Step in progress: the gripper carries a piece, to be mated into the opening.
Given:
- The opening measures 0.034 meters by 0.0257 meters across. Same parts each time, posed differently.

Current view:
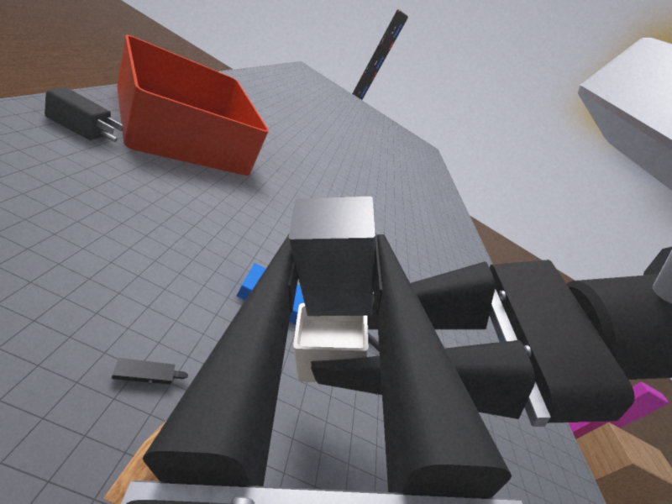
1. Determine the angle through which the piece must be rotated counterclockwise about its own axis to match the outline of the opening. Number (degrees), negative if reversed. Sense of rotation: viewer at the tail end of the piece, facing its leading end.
0
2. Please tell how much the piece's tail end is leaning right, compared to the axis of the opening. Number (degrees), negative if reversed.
-4
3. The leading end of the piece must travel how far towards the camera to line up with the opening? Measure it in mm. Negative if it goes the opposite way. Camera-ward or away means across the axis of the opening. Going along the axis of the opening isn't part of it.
4.4
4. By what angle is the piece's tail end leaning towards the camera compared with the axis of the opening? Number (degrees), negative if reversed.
7
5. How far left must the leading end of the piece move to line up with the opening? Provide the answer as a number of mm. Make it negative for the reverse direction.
3.9
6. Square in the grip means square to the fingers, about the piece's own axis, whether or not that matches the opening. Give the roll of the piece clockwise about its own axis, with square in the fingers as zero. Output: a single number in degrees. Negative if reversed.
0
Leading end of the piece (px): (339, 295)
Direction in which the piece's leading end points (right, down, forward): [0.06, 0.67, 0.74]

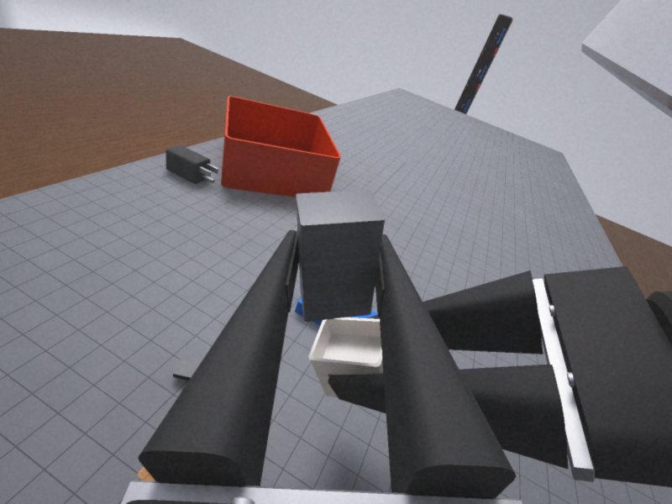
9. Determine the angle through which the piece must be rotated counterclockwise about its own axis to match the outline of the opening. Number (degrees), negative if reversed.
-26
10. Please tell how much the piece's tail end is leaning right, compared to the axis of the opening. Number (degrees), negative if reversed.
14
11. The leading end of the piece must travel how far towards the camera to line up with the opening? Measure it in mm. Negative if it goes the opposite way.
5.1
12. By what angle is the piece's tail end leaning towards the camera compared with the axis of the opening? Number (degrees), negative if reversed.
7
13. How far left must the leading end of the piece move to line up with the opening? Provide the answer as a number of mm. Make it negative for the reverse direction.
-1.2
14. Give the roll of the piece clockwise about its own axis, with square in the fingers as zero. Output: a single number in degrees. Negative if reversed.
-11
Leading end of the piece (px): (334, 300)
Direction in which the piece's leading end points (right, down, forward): [-0.03, 0.78, 0.63]

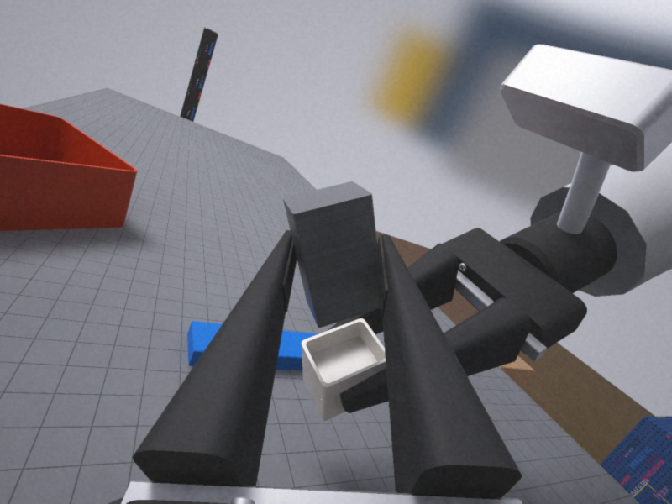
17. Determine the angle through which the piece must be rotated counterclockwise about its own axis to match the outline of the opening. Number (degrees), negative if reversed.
8
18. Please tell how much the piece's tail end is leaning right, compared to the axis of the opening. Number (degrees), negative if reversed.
-11
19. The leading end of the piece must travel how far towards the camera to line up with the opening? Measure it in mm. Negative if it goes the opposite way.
6.0
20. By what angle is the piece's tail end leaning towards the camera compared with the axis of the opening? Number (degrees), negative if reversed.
-11
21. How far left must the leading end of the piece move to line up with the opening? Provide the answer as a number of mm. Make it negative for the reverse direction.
-2.4
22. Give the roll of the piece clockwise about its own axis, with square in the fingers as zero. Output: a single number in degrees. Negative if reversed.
-19
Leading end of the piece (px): (343, 303)
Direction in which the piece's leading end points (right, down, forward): [0.15, 0.88, 0.45]

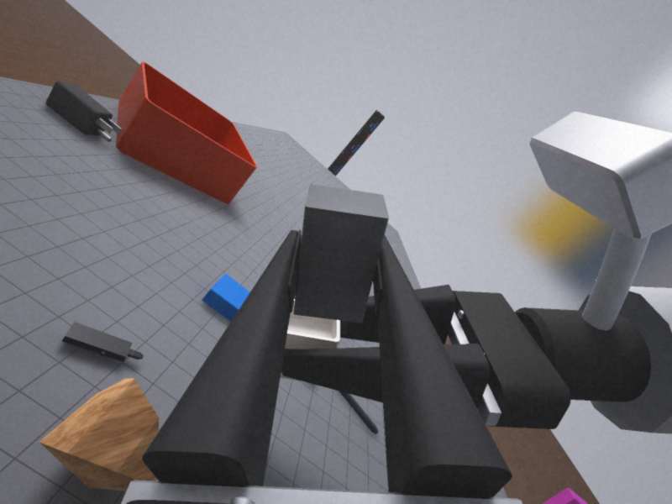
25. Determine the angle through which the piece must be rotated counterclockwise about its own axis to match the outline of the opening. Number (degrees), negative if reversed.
0
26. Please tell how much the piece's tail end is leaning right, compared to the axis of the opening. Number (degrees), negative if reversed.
-4
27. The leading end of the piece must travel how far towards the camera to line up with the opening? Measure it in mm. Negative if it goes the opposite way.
-13.8
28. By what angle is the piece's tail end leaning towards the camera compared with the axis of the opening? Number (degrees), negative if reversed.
4
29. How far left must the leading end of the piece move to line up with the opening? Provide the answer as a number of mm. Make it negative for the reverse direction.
9.3
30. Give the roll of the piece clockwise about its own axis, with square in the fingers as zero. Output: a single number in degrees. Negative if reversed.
0
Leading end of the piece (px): (328, 302)
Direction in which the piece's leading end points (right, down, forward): [-0.15, 0.84, 0.52]

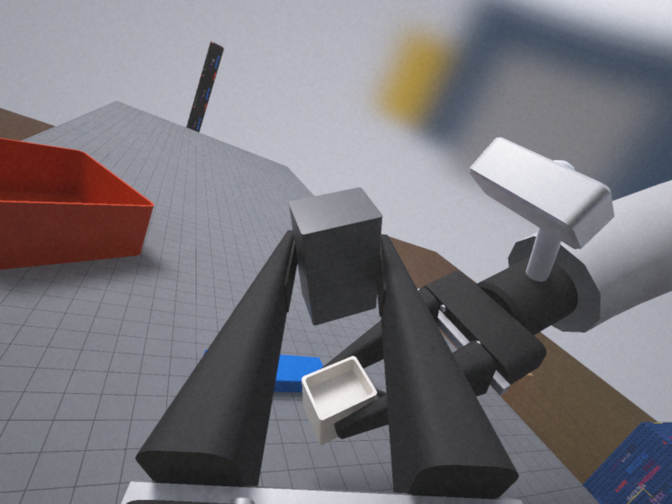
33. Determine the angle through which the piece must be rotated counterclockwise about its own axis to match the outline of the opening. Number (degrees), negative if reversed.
8
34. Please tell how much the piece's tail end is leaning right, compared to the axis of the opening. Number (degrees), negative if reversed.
-4
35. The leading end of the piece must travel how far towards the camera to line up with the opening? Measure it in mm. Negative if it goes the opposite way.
6.5
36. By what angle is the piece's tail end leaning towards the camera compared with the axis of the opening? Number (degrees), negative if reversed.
2
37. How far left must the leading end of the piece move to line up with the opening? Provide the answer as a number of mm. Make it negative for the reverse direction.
-3.4
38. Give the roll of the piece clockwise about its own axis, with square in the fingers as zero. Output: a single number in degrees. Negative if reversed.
-20
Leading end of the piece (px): (338, 299)
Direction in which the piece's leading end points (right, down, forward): [0.03, 0.75, 0.66]

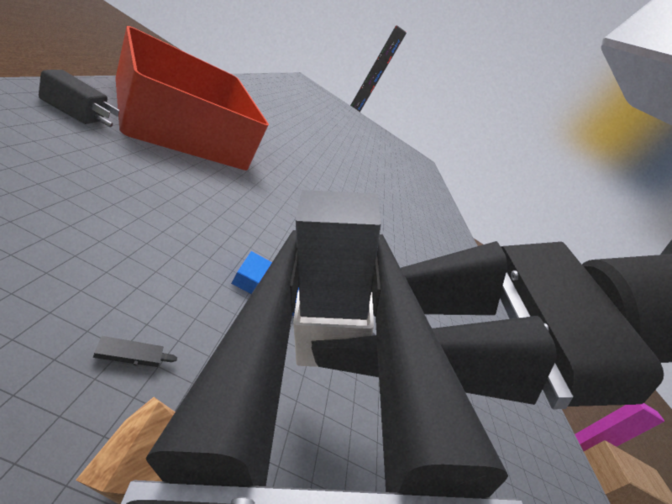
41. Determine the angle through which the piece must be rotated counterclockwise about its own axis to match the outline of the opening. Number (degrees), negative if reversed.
0
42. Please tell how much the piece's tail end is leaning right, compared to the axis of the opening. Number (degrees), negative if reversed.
0
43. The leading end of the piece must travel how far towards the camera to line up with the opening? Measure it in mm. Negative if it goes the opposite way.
0.0
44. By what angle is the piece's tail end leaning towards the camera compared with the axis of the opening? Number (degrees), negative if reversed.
0
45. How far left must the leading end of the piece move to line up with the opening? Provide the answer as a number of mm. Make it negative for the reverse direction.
0.0
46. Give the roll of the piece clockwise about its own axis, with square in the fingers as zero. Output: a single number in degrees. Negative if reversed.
0
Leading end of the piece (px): (334, 300)
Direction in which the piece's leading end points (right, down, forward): [-0.03, 0.78, 0.63]
